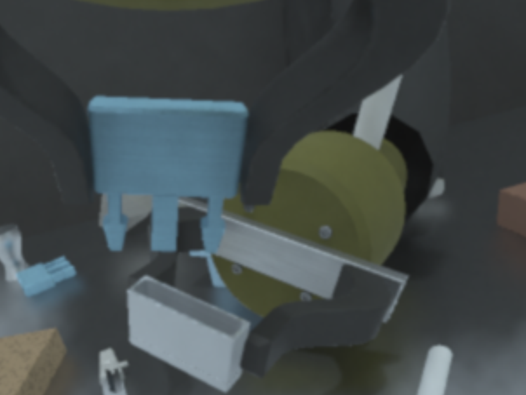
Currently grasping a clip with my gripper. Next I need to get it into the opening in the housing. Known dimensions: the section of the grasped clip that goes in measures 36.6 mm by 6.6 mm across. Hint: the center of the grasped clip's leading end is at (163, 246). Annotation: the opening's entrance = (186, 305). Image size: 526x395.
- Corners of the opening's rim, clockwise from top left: (131, 289), (146, 277), (245, 322), (232, 336)
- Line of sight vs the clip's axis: 58.8 degrees
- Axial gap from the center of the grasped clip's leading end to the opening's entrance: 13.8 mm
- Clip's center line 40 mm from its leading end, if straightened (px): (165, 112)
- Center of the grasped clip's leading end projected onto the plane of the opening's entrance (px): (163, 281)
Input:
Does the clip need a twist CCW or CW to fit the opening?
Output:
It needs a 35.3° twist CW.
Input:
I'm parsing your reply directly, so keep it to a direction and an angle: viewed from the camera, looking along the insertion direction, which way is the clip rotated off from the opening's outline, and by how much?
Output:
counterclockwise 35.3°
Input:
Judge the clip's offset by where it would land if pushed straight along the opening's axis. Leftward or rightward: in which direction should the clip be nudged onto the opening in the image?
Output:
Rightward
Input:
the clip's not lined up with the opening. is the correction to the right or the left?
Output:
to the right
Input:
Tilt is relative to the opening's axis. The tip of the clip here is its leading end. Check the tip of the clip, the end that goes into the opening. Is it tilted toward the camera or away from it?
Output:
Toward the camera
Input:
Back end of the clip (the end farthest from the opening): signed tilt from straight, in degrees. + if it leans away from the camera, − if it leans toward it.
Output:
2.2°
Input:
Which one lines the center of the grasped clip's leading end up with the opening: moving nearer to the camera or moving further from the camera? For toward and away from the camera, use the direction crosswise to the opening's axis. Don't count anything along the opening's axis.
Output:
Nearer
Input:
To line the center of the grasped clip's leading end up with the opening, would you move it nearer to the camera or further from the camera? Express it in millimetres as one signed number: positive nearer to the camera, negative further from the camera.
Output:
+11.8
